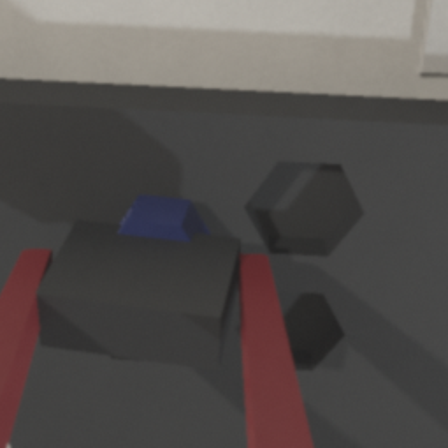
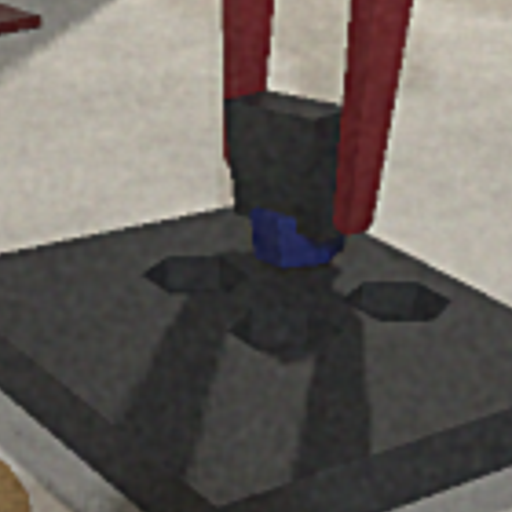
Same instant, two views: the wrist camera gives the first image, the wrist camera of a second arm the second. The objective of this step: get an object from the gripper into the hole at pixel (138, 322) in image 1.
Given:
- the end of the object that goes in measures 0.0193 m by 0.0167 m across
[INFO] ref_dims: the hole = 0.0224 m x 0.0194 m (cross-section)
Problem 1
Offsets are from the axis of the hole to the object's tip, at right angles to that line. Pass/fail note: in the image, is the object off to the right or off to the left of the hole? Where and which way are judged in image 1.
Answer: Off to the right

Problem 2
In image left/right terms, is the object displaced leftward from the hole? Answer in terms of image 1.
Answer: No

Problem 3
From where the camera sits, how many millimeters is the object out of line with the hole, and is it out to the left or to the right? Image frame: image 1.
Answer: 2 mm, to the right

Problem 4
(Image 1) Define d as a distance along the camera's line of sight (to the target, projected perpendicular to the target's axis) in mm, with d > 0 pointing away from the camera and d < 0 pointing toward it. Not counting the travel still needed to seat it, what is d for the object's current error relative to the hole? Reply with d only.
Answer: -23

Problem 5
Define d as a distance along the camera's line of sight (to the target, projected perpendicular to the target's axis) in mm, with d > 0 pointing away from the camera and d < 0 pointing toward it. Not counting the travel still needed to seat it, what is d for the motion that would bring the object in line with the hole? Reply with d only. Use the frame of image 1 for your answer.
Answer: 23

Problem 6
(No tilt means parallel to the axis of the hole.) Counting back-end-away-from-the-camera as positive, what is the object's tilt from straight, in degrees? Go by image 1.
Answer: 4 degrees

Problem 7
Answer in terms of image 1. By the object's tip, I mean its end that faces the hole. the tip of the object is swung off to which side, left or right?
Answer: right

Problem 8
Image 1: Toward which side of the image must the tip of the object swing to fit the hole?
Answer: Left
